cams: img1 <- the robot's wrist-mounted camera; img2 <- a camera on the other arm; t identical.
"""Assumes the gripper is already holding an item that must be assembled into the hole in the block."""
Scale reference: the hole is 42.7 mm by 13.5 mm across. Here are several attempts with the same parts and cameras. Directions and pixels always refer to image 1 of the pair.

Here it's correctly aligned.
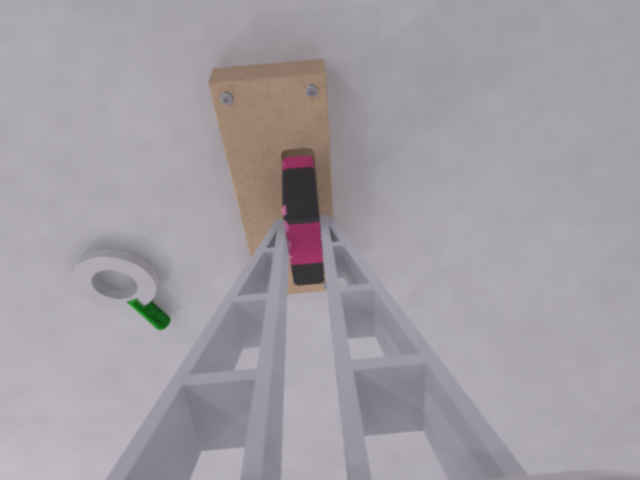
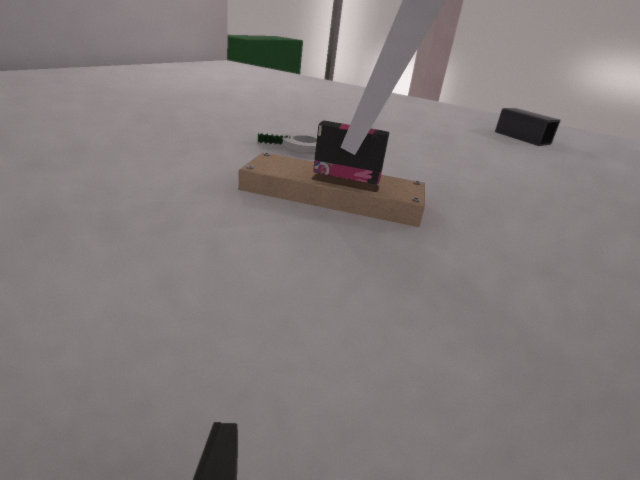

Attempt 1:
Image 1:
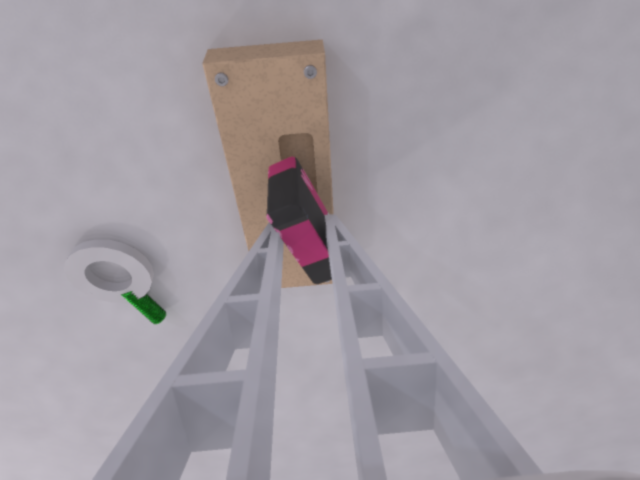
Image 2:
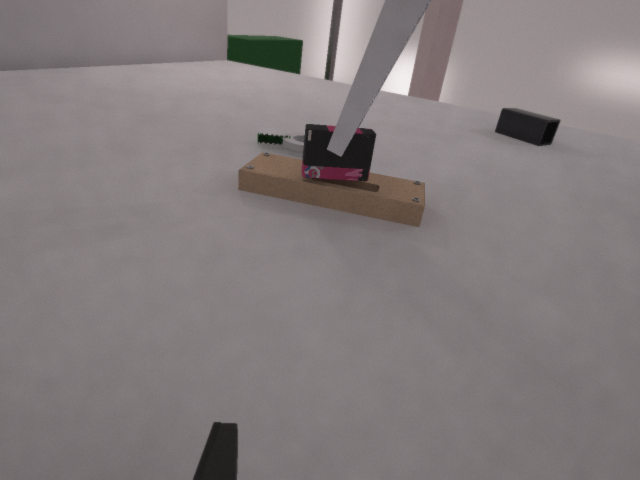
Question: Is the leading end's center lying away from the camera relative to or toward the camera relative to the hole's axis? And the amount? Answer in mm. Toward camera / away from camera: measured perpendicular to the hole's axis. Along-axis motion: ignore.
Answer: 7.4 mm away

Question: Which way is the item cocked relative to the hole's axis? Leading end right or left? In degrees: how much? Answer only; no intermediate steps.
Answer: 1° left

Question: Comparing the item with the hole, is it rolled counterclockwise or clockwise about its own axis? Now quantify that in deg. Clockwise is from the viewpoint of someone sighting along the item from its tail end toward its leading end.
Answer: 21° counterclockwise

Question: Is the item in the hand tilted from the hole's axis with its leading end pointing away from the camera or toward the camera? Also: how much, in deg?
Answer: 0°

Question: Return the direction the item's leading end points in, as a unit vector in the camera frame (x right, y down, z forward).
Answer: [-0.07, -0.68, 0.73]

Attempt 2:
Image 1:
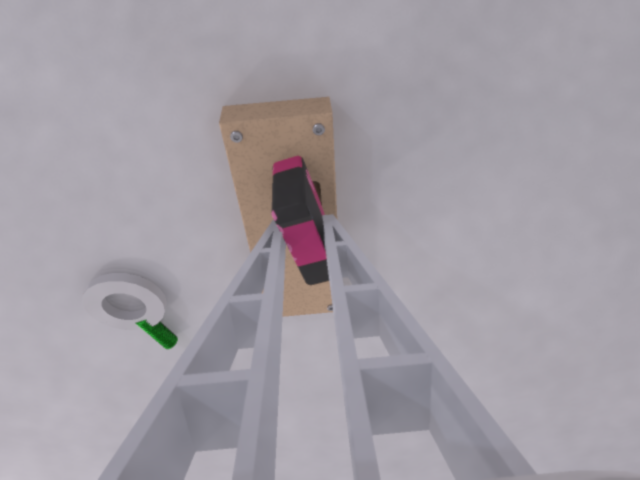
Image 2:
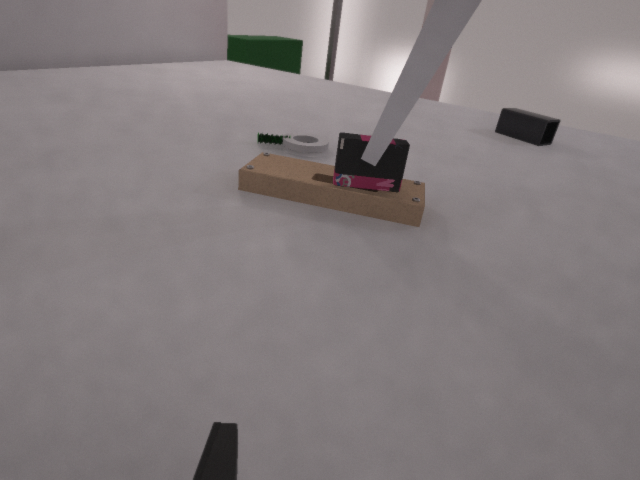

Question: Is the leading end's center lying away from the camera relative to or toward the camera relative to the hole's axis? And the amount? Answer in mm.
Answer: 12.9 mm toward

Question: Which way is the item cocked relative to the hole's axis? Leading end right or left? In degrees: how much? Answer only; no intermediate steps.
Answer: 0°

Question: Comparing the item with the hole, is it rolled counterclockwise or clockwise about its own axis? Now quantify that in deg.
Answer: 13° counterclockwise

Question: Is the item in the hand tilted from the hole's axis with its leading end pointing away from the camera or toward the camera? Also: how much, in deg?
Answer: 0°

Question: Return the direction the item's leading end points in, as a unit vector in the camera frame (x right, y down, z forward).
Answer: [-0.07, -0.68, 0.73]

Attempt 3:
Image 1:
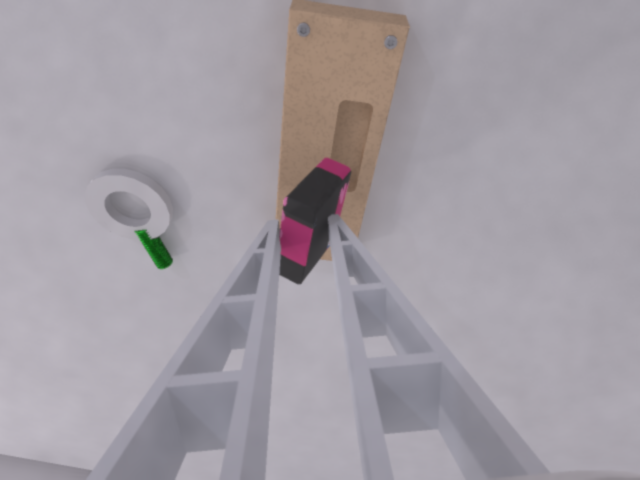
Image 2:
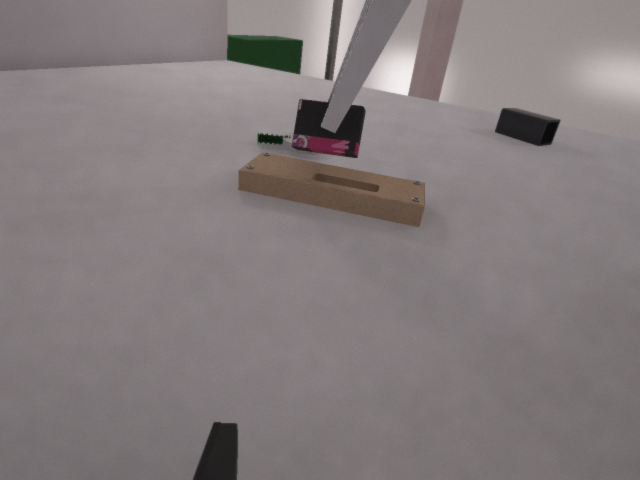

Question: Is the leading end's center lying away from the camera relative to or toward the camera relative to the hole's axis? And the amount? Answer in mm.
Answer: 16.2 mm away

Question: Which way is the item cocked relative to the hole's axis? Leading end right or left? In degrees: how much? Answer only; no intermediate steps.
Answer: 25° right

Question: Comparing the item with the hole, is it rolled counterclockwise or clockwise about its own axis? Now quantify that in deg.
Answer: 3° clockwise

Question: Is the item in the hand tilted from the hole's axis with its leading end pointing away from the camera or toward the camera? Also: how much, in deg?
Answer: 1° away

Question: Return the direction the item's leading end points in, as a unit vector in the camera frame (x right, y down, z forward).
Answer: [0.46, -0.59, 0.67]
